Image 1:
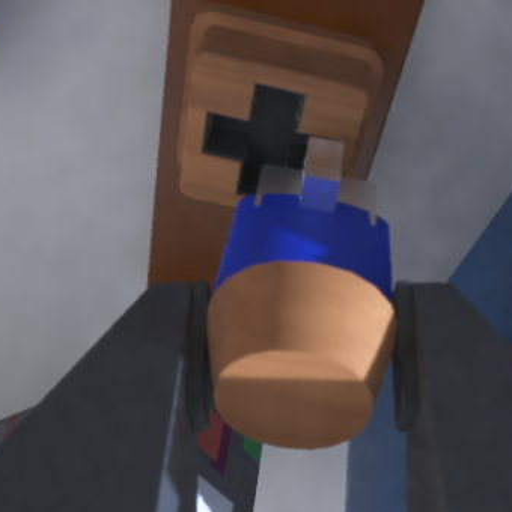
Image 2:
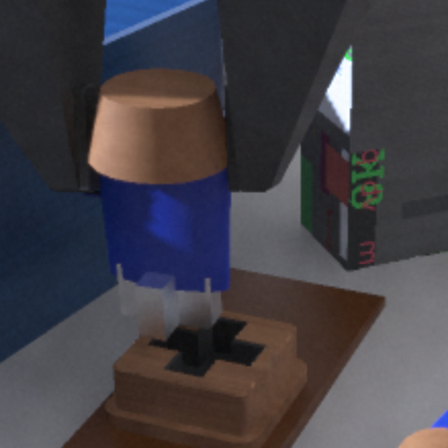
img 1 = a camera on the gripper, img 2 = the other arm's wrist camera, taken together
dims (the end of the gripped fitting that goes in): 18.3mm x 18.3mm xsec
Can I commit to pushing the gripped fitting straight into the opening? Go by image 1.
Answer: No. Twist the gripped fitting 3° clockwise, as seen from its rear end. Shift the gripped fitting 8.5 mm left and 4.0 mm closer to the camera. Then guide it straight in.

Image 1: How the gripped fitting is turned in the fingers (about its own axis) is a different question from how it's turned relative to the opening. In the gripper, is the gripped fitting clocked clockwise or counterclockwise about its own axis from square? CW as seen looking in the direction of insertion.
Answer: clockwise

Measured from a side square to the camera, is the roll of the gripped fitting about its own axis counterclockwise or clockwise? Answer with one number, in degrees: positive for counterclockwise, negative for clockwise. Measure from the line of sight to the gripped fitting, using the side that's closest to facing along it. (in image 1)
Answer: -4
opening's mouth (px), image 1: [268, 147]
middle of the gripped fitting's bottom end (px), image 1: [317, 186]
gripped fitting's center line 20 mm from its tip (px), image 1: [308, 268]
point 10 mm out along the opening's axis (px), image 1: [261, 184]
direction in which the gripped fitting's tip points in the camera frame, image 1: [0.08, -0.73, 0.68]
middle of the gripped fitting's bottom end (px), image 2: [171, 315]
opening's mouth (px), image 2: [206, 345]
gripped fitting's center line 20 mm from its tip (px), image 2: [165, 219]
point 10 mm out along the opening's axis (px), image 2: [204, 298]
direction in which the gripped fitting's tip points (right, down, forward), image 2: [-0.01, 0.86, 0.51]
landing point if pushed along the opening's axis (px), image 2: [172, 327]
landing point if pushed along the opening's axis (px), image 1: [318, 176]
